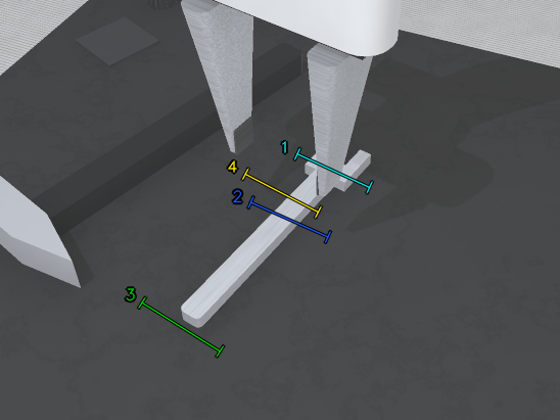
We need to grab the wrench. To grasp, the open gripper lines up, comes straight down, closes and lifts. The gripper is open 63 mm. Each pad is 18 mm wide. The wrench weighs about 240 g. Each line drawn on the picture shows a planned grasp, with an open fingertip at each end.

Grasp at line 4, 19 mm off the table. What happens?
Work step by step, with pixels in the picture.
Open fingertips: (245, 174) and (318, 212)
Way in: clear.
Between the pads: nothing. They close 9 mm short of it.
Answer: The fingers miss it, and close on air.
